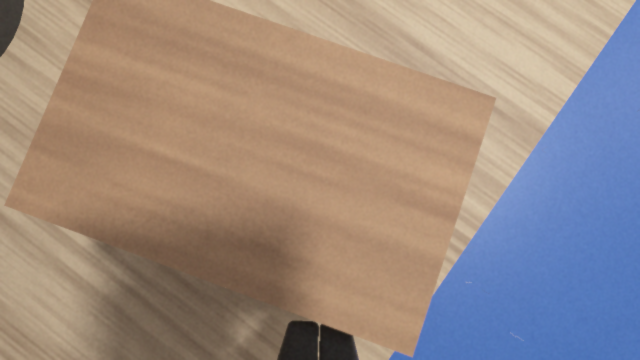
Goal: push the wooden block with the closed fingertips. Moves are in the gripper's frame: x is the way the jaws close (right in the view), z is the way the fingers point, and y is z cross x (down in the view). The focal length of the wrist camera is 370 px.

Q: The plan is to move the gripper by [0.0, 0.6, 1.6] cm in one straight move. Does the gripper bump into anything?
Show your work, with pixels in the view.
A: Path of the gripper's tip: [318, 354] to [319, 336]
Height above the table: 3.9 cm to 2.2 cm
Nothing is in the way.
Answer: No

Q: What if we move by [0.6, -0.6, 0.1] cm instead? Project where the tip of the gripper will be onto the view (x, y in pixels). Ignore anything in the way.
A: [338, 336]

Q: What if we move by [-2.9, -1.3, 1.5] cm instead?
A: [236, 289]
